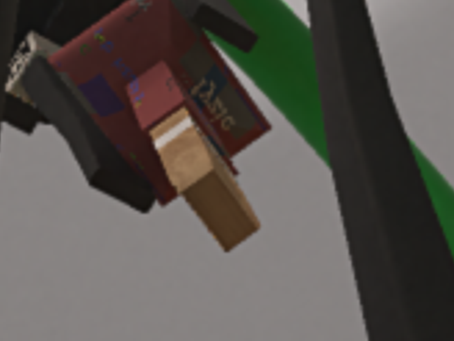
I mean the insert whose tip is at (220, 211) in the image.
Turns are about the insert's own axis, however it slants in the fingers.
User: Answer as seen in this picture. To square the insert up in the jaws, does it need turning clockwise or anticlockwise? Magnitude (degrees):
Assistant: 22° anticlockwise
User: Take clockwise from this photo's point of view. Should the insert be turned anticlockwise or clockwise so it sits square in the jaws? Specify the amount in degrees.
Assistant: 22° anticlockwise
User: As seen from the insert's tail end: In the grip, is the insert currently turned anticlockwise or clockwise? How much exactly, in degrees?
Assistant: 22° anticlockwise
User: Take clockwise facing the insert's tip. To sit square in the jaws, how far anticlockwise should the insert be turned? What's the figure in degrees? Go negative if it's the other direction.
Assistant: 22
